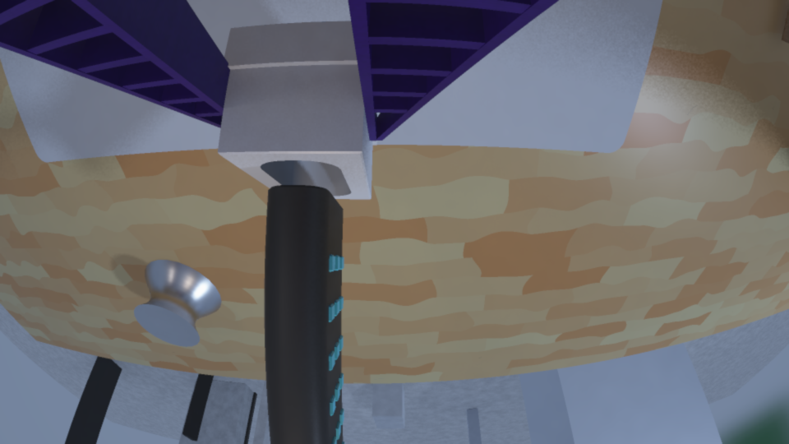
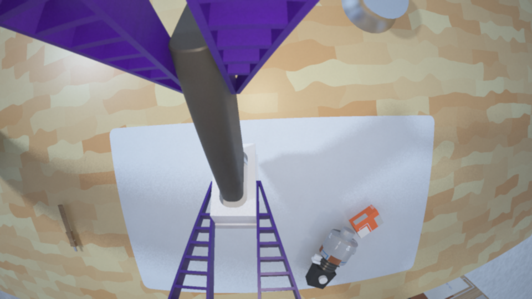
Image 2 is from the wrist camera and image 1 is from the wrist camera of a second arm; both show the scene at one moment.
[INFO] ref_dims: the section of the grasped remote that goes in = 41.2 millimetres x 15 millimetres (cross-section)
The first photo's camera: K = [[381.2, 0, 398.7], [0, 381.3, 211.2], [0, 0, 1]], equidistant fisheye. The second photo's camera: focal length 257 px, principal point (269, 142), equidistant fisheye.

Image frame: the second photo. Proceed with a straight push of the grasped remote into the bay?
Yes. It's lined up and straight, so guide it straight in.
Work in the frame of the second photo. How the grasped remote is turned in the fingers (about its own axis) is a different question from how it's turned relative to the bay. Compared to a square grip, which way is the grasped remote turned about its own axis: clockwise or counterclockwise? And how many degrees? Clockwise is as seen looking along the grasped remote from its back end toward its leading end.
0°
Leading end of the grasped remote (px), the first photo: (310, 199)
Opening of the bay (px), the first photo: (311, 182)
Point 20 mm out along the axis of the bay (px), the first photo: (308, 255)
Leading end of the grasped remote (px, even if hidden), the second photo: (233, 174)
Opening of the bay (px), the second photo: (233, 177)
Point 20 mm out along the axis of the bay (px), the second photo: (230, 164)
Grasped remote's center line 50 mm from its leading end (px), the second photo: (223, 133)
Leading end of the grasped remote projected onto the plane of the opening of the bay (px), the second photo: (233, 177)
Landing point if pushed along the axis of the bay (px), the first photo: (311, 182)
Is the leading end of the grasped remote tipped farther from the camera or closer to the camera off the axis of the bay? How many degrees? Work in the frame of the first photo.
0°
